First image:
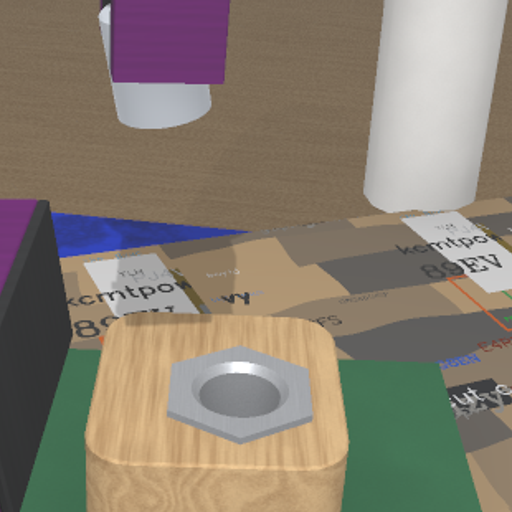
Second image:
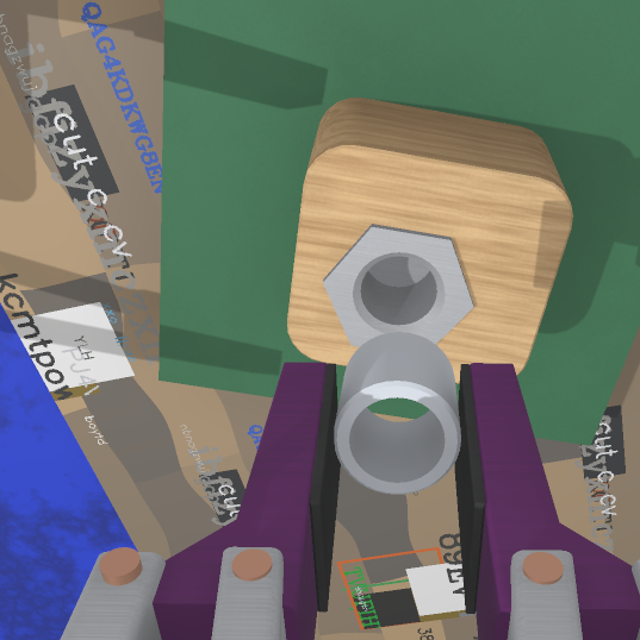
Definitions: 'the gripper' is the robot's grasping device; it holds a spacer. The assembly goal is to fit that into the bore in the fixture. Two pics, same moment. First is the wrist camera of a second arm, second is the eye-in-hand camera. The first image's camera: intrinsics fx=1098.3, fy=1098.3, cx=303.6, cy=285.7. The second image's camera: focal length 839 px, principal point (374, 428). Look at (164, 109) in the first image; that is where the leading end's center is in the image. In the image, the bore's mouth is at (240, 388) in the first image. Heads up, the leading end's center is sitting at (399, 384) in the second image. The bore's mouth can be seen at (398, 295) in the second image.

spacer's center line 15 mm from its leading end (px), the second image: (397, 420)

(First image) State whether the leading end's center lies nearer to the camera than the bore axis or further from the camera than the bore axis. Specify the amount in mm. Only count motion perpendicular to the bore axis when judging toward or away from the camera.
3 mm nearer

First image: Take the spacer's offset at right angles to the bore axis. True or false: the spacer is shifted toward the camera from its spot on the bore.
True
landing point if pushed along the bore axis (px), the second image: (400, 222)

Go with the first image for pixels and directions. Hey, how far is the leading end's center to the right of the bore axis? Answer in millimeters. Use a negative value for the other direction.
-20

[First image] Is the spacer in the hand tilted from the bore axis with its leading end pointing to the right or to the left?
right

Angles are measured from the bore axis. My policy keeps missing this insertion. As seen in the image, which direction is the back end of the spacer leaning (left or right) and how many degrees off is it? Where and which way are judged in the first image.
Left, 10 degrees
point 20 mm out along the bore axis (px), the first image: (244, 319)
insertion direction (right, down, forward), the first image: [-0.08, 0.87, 0.48]
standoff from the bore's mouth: 73 mm
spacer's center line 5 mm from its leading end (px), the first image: (161, 87)
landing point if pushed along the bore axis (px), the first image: (159, 393)
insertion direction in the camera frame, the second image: [0.03, -0.59, 0.80]
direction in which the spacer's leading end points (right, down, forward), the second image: [0.04, -0.44, 0.90]

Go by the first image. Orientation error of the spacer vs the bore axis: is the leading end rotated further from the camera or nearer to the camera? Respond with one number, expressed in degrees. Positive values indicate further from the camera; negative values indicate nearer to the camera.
3
